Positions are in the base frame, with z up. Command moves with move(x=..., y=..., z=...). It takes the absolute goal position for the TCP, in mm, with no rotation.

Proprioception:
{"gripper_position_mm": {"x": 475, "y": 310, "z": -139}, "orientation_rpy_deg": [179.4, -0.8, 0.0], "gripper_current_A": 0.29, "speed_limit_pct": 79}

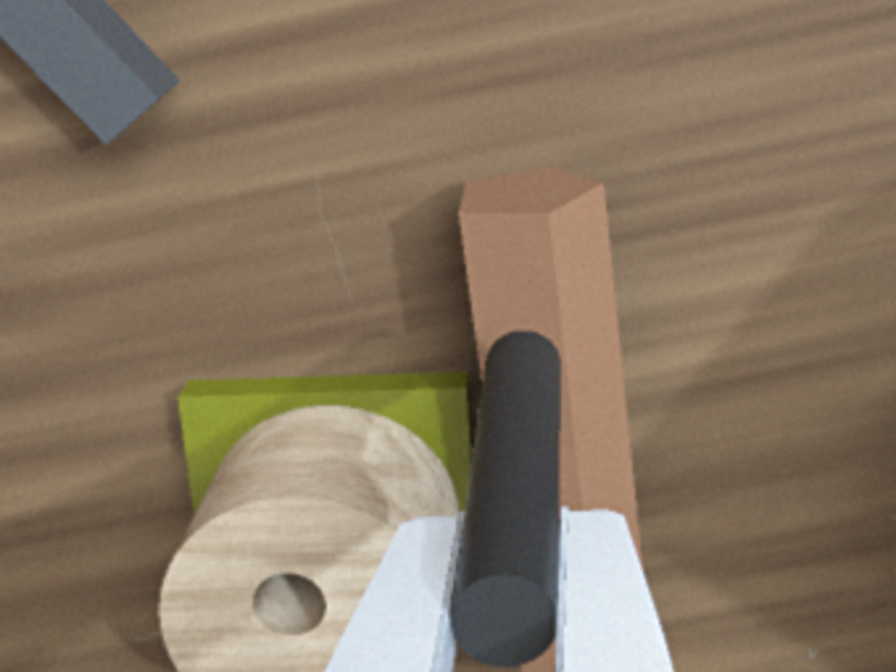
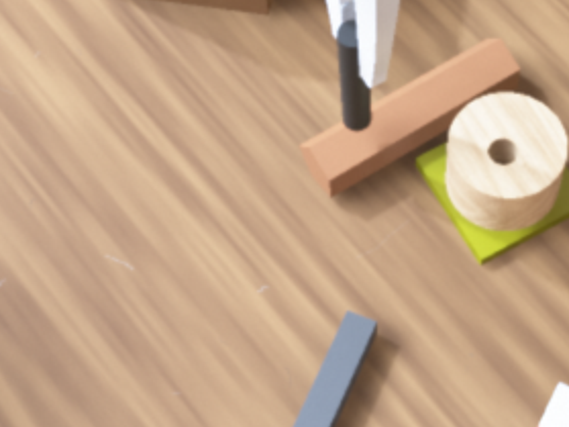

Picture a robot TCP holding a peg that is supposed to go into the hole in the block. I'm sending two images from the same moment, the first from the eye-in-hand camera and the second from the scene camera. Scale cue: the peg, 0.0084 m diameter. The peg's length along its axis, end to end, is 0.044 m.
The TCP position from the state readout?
{"x": 475, "y": 310, "z": -139}
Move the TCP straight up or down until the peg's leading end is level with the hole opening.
move(x=475, y=310, z=-140)
